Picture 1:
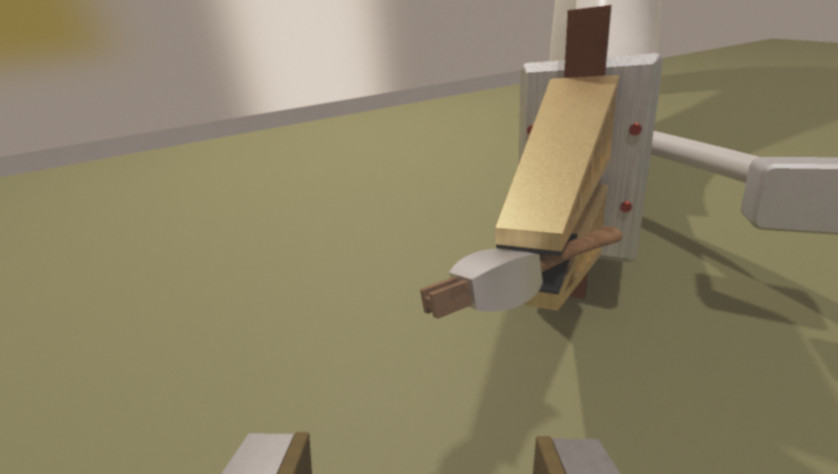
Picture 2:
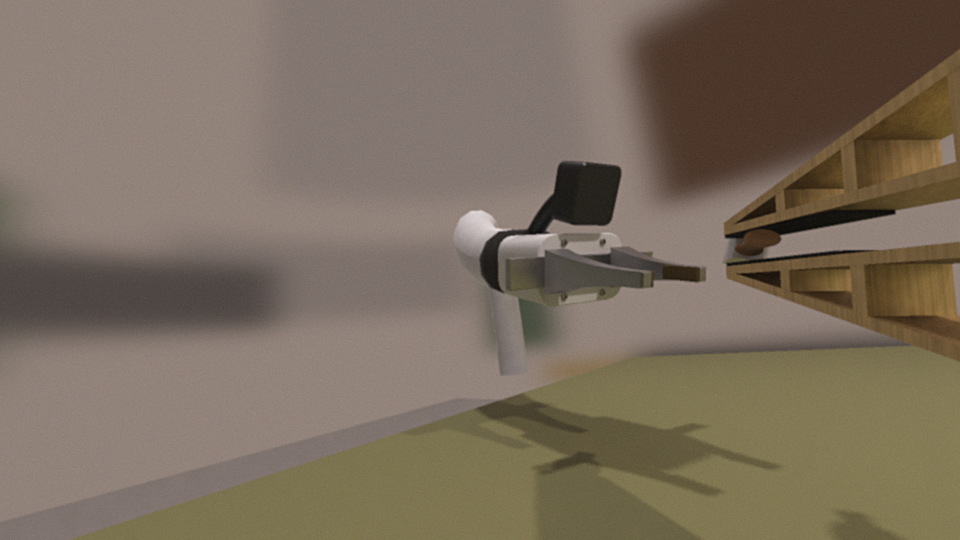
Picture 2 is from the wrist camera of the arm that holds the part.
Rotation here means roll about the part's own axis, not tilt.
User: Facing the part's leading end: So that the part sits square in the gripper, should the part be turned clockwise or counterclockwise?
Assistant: clockwise
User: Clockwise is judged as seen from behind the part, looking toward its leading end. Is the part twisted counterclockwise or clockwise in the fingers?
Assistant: clockwise
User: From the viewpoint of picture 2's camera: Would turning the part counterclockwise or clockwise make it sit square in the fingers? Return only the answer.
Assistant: counterclockwise
